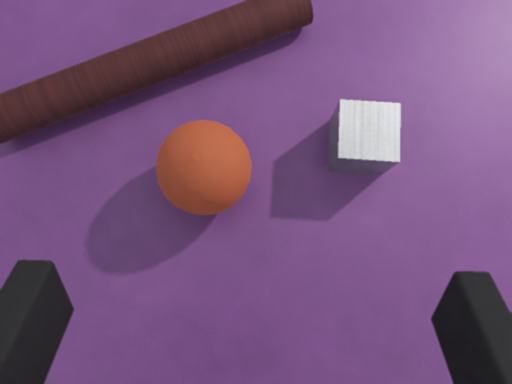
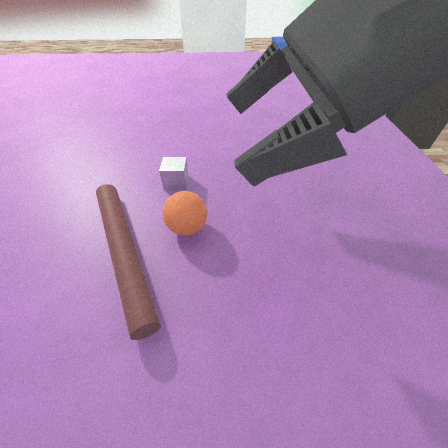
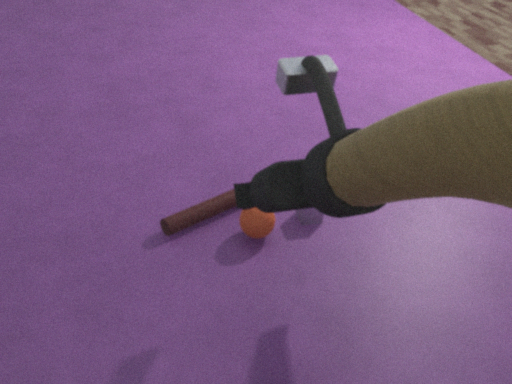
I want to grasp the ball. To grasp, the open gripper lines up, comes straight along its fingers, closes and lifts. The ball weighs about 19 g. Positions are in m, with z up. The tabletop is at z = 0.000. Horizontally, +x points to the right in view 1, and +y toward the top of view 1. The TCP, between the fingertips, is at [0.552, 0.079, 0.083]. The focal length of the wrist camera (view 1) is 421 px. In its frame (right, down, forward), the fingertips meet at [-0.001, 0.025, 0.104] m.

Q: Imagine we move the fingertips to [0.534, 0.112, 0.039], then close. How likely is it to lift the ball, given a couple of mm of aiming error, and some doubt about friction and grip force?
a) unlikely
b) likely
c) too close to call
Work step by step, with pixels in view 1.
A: Open fingertips: [77, 188] and [332, 194]
Their height above the table: 0.039 m
Way in: clear.
Between the pads: nothing. They close 0.003 m short of it.
Answer: a
